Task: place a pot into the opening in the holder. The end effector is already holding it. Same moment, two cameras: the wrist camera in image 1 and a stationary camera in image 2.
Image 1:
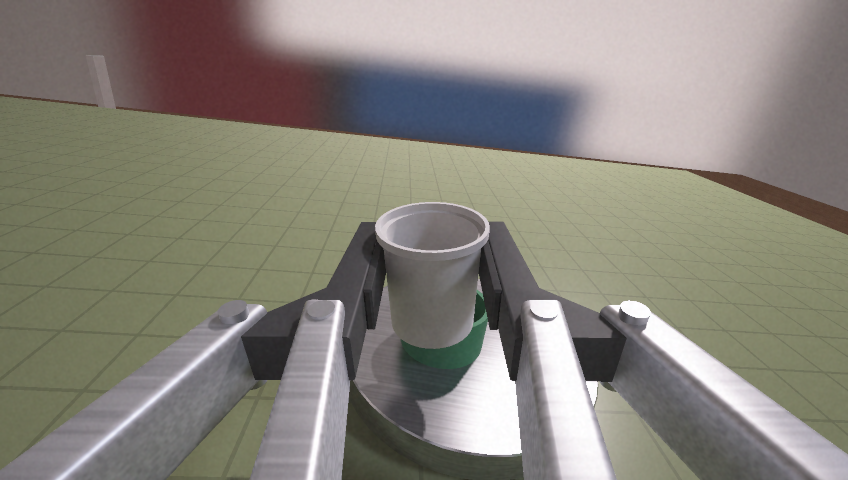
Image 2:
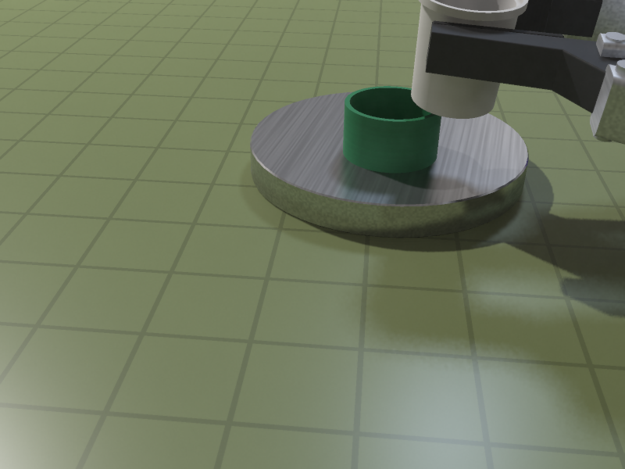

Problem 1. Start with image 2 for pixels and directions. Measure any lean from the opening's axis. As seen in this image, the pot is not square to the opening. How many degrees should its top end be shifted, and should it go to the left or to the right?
3 degrees, to the left
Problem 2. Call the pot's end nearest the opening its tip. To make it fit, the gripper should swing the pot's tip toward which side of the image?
Right
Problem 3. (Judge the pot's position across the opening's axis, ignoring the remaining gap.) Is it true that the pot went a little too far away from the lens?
No
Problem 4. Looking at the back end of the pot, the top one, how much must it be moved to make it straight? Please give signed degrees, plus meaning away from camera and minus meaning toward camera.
+7°
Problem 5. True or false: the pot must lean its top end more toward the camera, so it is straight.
False
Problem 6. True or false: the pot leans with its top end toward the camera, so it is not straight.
True
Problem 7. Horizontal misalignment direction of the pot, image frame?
right
